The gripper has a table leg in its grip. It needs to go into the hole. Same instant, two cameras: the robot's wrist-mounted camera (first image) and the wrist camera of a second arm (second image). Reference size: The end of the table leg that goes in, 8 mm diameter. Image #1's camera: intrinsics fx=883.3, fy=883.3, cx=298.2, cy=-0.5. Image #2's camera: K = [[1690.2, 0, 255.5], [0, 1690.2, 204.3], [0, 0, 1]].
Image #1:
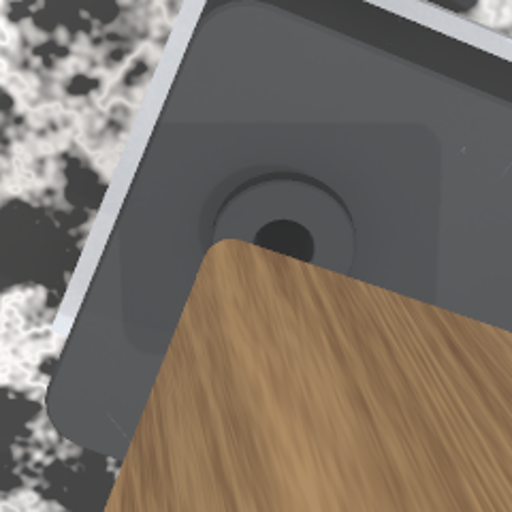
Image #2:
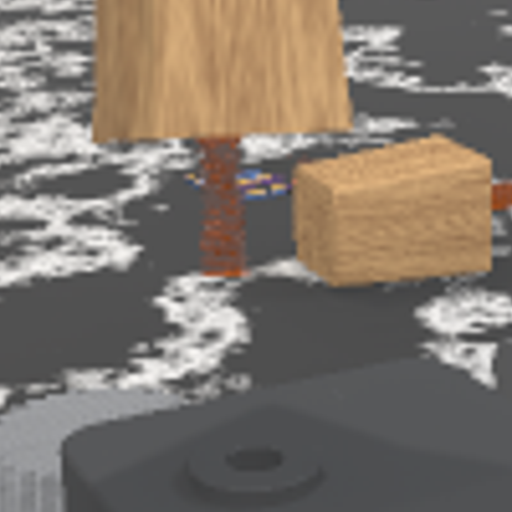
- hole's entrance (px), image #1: (283, 248)
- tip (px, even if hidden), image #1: (276, 348)
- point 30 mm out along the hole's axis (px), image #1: (279, 376)
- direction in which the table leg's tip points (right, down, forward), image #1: [-0.18, -0.05, 0.98]
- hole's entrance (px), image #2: (254, 458)
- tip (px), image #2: (225, 274)
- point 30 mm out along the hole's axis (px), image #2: (247, 284)
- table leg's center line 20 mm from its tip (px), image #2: (220, 149)
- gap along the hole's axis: 3.1 cm
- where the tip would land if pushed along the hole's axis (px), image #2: (234, 451)
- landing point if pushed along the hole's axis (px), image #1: (281, 222)

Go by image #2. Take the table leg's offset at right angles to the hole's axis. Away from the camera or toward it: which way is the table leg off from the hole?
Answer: away

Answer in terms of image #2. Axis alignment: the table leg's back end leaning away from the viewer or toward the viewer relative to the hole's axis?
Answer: away
